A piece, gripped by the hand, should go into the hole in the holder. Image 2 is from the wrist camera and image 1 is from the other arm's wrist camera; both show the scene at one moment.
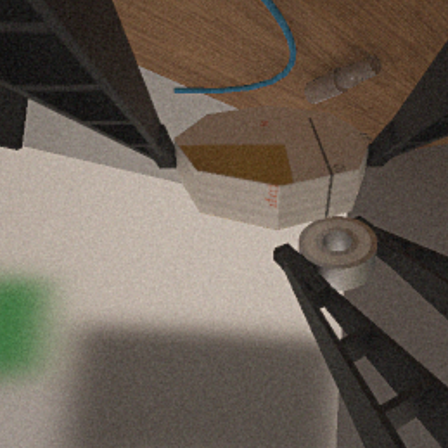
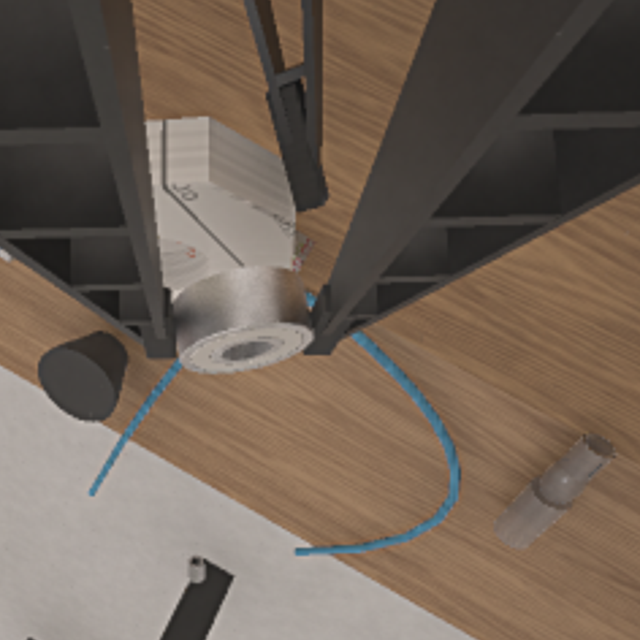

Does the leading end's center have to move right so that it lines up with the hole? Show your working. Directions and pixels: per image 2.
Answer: Leading end at (236, 298), hole at (154, 267)
Gap along the axis ≈ 21.8 mm
Pushed straight in, it lands at (236, 212)
Its miss has a component of 81.2 px right
Scale that way ≈ 3.87 px/mm
Offset = 81.2 / 3.87 = 21.0 mm
Answer: No

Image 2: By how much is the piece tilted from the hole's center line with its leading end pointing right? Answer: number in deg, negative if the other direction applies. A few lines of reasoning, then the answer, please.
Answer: Leading end at (236, 298)
10 mm back along its center line: (244, 339)
If it were straight, that would be at (237, 340)
The difference has a component of 7.3 px right
At about 4.37 px/mm, that's 7.3 / 4.37 = 1.7 mm
Its tail end leans asin(1.7 / 10) = 10° that way, so its leading end points left
Answer: -10

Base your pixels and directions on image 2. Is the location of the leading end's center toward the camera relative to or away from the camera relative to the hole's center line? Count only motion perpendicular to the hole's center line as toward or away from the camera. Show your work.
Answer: Image 2: leading end at (236, 298), hole at (154, 267)
Image 1: leading end at (336, 240), hole at (256, 176)
Let g be the gap along the axis, d the offset away from image 2's camera, and s the offset to the right in image 2
s ≈ 21.0 mm
In image 2 it looks 6.3 mm out along the axis: 0.89 g + 0.45 d - 0.03 s = 6.3
In image 1 it looks 25.2 mm out along the axis: 0.88 g - 0.4 d - 0.24 s = 25.2
Solving: g = 21.8 mm, d = -27.7 mm
Answer: Toward
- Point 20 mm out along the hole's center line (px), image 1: (256, 218)
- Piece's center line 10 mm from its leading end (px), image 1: (336, 258)
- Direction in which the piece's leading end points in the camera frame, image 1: [-0.15, -0.75, -0.65]
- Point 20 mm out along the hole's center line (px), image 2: (153, 335)
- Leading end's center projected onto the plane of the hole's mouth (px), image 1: (344, 193)
